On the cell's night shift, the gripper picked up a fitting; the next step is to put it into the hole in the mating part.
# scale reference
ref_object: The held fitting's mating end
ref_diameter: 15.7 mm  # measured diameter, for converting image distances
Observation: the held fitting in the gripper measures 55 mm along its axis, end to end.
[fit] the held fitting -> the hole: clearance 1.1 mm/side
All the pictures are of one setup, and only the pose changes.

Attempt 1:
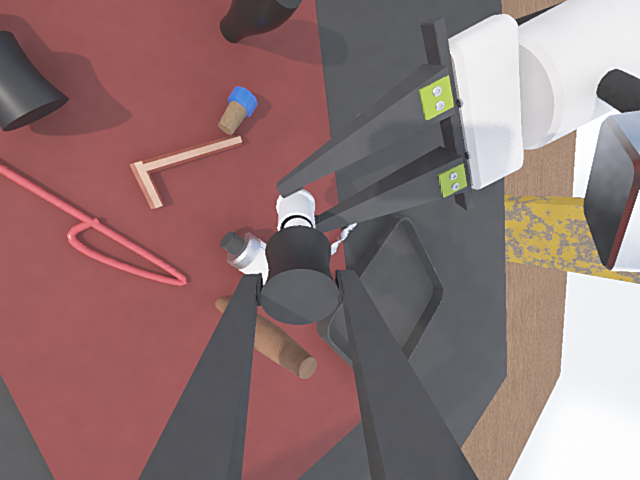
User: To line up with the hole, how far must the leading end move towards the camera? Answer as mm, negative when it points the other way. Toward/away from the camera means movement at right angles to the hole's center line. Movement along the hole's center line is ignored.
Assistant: -0.4
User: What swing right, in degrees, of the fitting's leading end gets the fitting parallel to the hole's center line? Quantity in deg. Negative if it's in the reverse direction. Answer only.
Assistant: 0
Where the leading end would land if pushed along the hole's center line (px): (297, 228)
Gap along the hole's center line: 1.0 mm

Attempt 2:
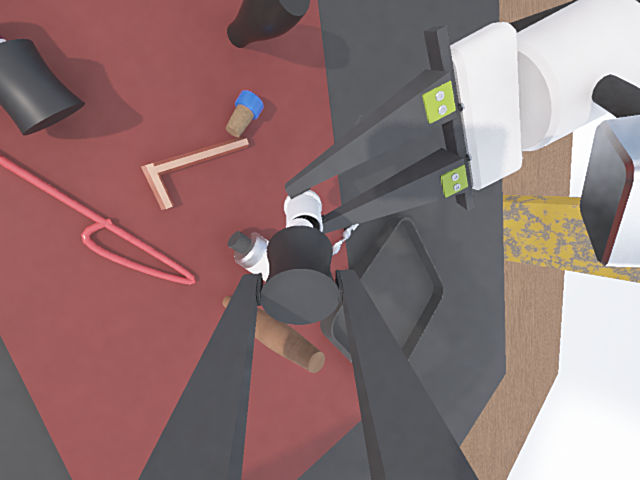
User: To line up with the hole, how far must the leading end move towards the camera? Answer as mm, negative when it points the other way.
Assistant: -3.7
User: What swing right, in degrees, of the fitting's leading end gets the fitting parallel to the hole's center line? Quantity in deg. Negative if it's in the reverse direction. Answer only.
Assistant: -1
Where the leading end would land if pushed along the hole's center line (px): (299, 223)
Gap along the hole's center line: 6.3 mm

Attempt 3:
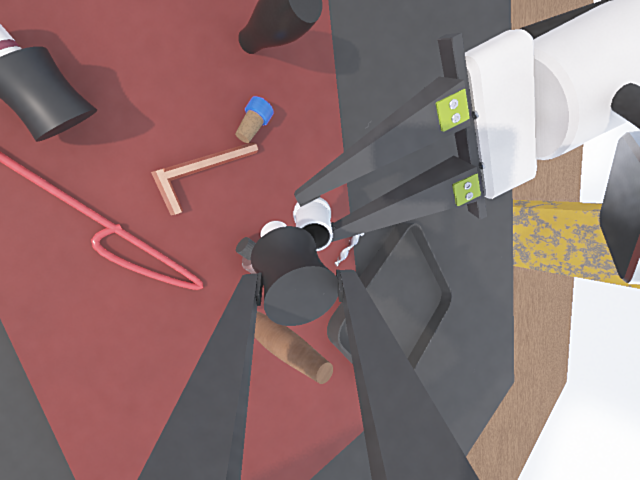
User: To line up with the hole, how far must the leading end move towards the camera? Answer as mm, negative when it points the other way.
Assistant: -4.9
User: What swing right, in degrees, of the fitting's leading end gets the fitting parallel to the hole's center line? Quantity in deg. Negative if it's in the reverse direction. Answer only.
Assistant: 16
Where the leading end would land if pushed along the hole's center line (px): (274, 229)
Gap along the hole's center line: 3.2 mm

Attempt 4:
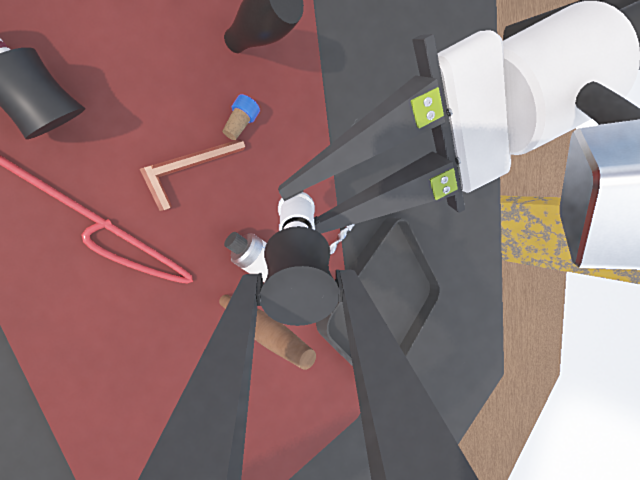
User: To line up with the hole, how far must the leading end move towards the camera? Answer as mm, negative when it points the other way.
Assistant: -5.4
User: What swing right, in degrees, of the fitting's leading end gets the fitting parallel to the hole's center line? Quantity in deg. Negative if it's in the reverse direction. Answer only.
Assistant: 1
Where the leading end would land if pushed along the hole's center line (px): (295, 222)
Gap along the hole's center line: 11.3 mm

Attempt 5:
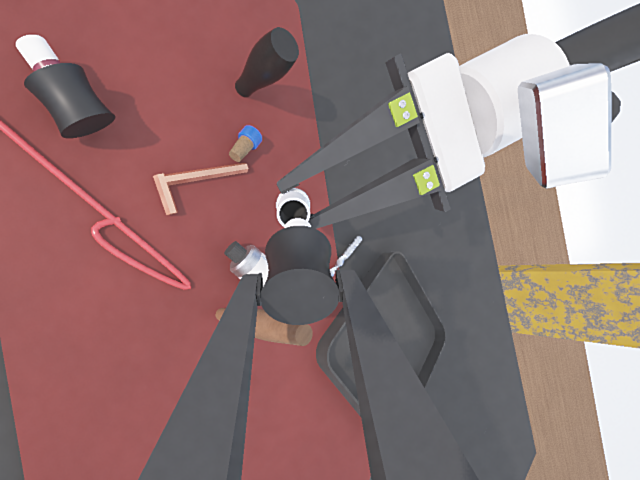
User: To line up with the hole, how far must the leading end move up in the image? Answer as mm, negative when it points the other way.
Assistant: 1.4
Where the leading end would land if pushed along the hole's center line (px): (297, 215)
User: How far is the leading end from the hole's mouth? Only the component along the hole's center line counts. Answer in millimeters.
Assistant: Can't tell exactly when looking along the axis: about 25 to 47 mm. A side view would settle it.

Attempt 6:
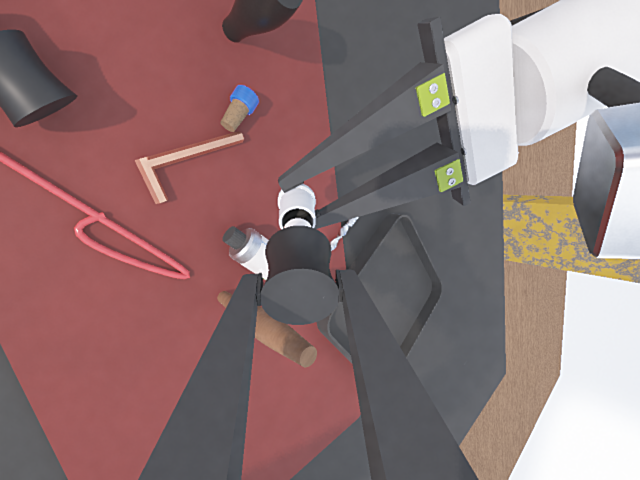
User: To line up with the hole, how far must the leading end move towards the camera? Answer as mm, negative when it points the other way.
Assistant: 0.0
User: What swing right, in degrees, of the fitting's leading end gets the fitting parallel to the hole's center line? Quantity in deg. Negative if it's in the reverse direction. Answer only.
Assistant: 0
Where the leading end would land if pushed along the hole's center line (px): (297, 222)
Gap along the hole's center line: 7.9 mm

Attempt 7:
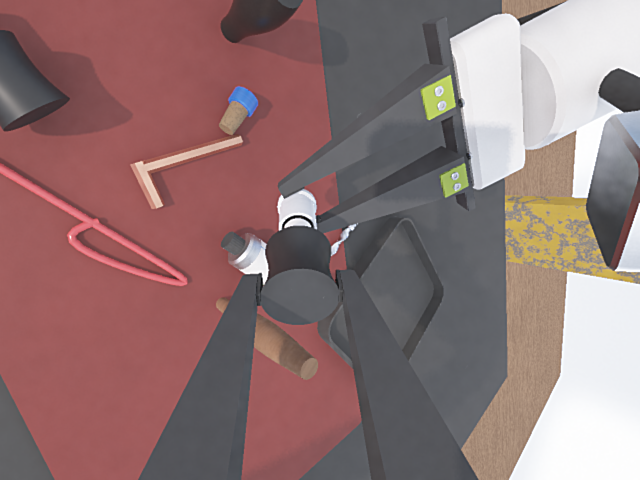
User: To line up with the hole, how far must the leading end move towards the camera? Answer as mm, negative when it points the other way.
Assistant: 0.0
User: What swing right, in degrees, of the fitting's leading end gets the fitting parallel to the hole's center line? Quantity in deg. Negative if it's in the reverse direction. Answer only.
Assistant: 0
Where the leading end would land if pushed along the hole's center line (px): (297, 229)
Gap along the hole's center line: 0.4 mm

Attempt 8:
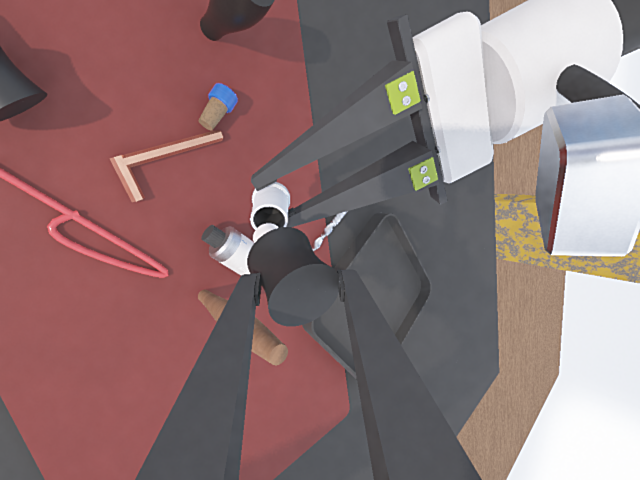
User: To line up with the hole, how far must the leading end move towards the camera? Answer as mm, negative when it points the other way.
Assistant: 2.0
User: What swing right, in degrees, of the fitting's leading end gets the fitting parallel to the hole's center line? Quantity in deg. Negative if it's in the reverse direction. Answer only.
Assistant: 21
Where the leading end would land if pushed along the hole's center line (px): (267, 222)
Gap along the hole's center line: 13.0 mm
